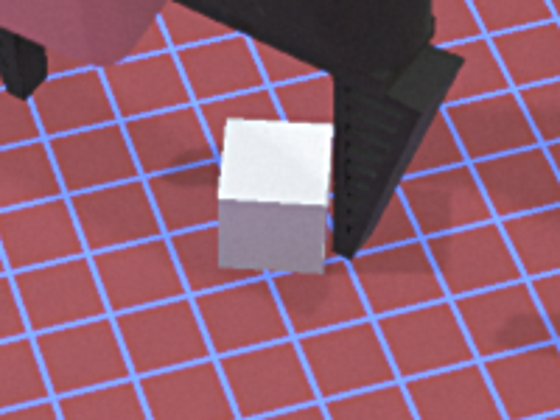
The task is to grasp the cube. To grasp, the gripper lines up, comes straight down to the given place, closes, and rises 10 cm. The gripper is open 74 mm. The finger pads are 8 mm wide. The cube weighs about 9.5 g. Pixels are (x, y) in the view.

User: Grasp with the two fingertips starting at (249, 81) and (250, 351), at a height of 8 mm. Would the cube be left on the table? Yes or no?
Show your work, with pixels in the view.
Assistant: Way in: clear.
The fingers overlap it by 14 mm from their tips.
Width at the pads: 22 mm
Once gripped, the pads press on it head-on.
Weight: about 9.5 g
Center of mass: (274, 196), 5 mm horizontally from the middle of where it's gripped
The pads can hold that.
Answer: No
